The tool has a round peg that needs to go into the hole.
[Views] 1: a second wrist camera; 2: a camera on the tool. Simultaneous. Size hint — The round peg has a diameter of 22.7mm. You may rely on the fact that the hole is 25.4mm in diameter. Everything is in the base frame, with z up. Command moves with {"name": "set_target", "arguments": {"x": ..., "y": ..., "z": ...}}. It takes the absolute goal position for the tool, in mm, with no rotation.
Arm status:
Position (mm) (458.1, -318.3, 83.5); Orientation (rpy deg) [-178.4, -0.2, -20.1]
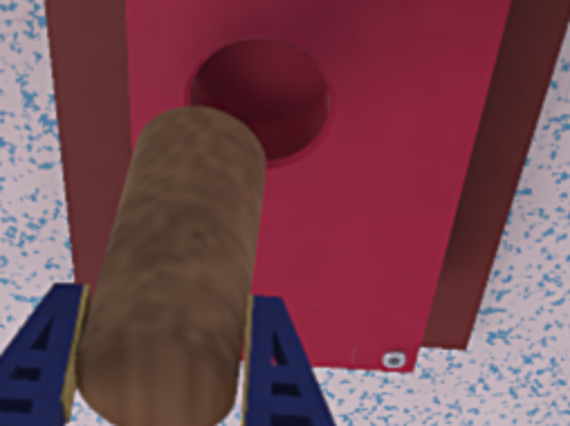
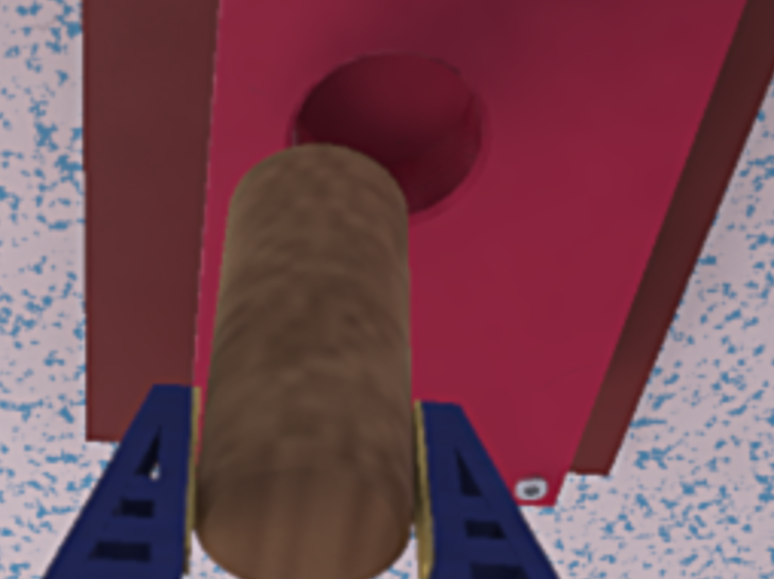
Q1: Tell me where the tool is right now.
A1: (458.1, -318.3, 83.5)

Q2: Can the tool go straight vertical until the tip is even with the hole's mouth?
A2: {"name": "set_target", "arguments": {"x": 458.1, "y": -318.3, "z": 68.4}}
